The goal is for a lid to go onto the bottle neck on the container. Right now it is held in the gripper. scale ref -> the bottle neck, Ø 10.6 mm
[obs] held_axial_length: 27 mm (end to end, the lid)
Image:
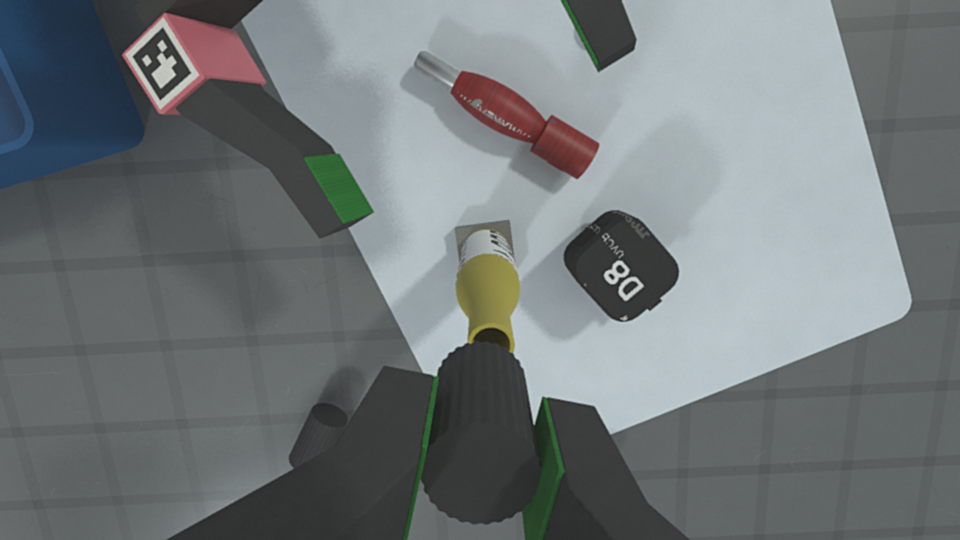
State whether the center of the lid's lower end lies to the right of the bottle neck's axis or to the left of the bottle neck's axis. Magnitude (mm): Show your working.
Leading end at [480, 382], bottle neck at [491, 345]
Gap along the axis ≈ 16.2 mm
Pushed straight on, it lands at [480, 350]
Its miss has a component of 10.4 px left
Scale that way ≈ 4.51 px/mm
Offset = 10.4 / 4.51 = 2.3 mm
Answer: 2.3 mm left
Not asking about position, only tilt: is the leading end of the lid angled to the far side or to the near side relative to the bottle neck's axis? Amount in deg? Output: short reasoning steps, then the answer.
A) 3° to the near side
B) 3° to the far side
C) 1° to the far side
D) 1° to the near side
If it were straight, the lid would be seen about 26° from end-on
It's seen about 29° from end-on
Its tail end leans 29 - 26 = 3° to the far side, so its leading end points to the near side
Answer: A
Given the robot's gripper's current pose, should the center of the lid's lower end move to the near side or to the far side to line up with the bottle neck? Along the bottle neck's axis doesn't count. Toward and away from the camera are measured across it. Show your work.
Leading end at [480, 382], bottle neck at [491, 345]
Gap along the axis ≈ 16.2 mm
Pushed straight on, it lands at [480, 350]
Its miss has a component of 3.9 px to the far side
Scale that way ≈ 4.23 px/mm
Offset = 3.9 / 4.23 = 0.9 mm
Answer: near side
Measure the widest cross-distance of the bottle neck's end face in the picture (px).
48
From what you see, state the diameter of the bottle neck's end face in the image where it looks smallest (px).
45
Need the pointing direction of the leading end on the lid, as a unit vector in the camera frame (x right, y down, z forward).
[0.00, -0.28, 0.96]
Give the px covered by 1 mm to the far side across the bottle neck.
4.2
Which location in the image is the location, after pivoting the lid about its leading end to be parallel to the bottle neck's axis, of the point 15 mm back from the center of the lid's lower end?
[480, 423]
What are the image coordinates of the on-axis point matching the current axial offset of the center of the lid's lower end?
[492, 377]
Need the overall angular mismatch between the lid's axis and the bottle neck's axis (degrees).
3
